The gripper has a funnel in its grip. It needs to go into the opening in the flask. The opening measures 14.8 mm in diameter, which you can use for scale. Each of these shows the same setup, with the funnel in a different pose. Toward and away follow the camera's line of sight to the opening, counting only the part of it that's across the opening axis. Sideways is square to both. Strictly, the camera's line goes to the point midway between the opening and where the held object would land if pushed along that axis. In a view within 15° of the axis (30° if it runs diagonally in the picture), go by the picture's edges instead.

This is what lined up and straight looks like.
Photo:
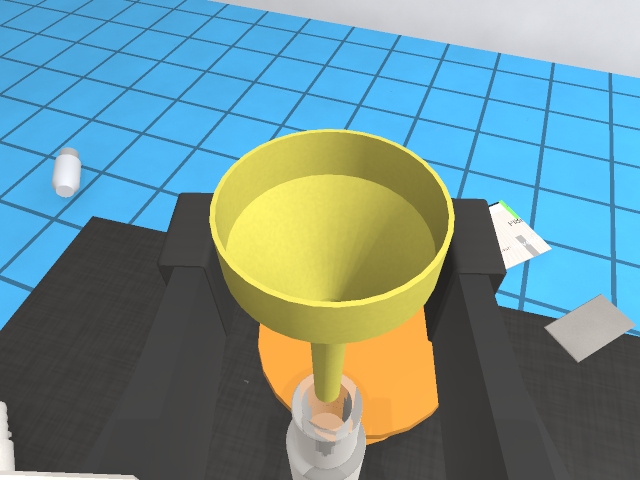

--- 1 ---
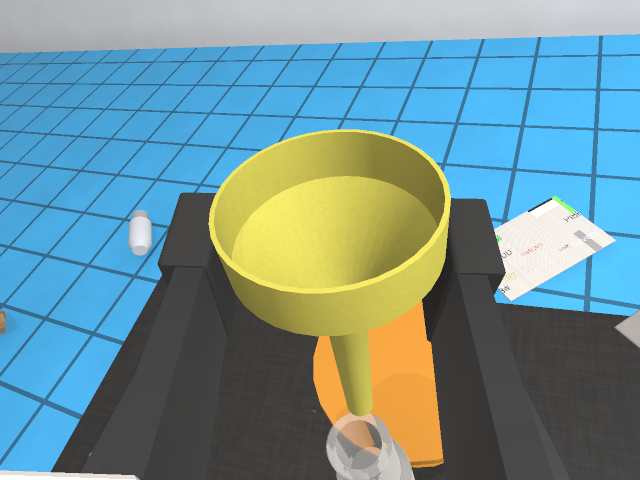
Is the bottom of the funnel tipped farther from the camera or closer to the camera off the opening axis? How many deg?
closer, 0.8°
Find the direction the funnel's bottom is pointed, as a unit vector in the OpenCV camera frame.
[0.13, 0.68, 0.72]

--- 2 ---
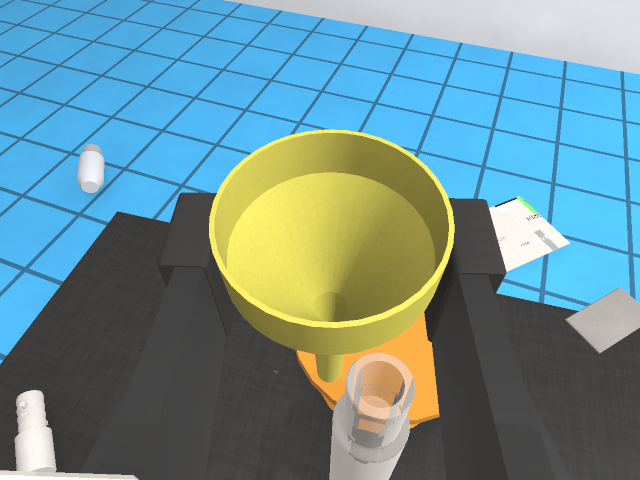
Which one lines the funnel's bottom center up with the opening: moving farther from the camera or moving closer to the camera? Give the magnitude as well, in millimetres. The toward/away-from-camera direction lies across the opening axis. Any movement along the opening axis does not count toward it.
farther, 4 mm
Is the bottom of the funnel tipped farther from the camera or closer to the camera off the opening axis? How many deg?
farther, 5.9°
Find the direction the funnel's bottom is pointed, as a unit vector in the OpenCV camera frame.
[0.01, 0.55, 0.83]

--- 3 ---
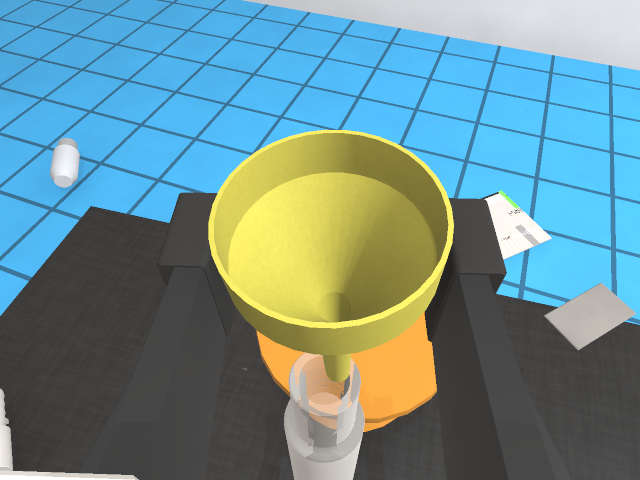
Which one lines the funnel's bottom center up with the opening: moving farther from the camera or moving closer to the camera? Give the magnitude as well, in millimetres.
closer, 1 mm
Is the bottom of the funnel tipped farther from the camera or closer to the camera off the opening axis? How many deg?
farther, 6.1°
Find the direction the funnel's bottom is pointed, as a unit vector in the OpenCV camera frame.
[0.05, 0.55, 0.83]

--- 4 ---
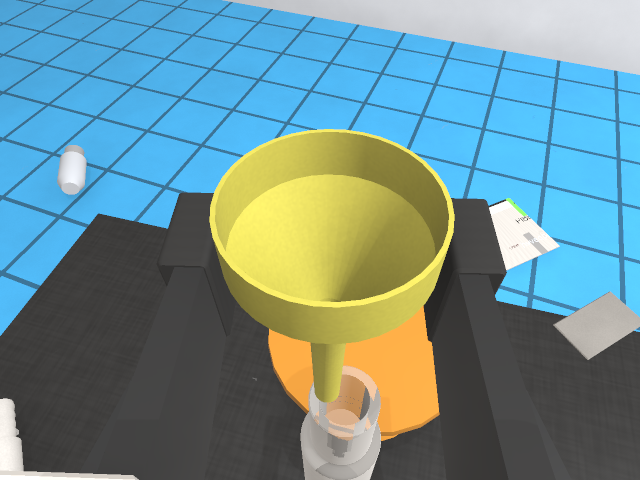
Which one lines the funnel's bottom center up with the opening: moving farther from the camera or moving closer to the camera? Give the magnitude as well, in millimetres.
farther, 1 mm
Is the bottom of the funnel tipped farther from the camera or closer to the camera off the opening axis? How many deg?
0.0°
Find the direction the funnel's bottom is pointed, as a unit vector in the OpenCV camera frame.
[0.00, 0.64, 0.77]

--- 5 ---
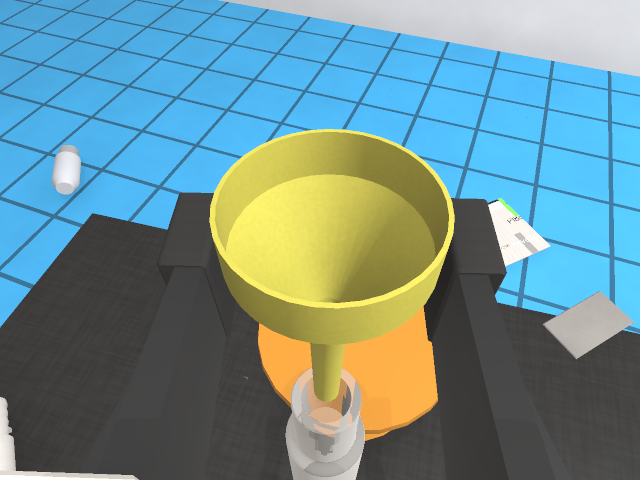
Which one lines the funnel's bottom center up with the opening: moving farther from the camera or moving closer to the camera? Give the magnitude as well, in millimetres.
farther, 2 mm
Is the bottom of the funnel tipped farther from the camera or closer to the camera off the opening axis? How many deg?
farther, 0.1°
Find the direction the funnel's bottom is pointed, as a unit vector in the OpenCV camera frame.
[0.00, 0.63, 0.77]

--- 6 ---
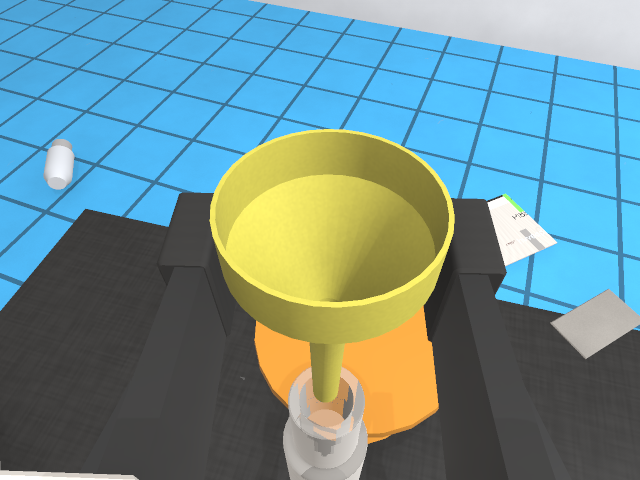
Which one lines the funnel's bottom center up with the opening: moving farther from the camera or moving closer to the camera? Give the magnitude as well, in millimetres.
closer, 2 mm
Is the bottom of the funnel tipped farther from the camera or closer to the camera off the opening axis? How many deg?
0.0°
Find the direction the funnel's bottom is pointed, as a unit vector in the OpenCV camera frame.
[0.00, 0.64, 0.77]

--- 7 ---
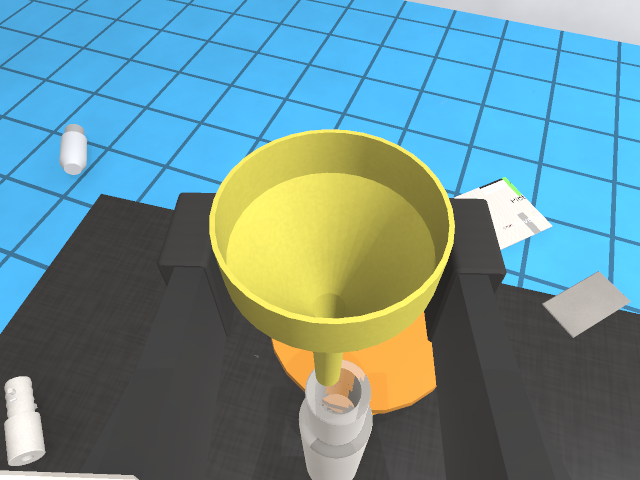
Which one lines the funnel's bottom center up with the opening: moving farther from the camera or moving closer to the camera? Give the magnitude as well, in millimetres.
farther, 1 mm
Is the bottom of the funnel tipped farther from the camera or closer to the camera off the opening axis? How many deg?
0.0°
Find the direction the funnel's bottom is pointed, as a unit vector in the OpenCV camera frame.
[0.00, 0.57, 0.82]
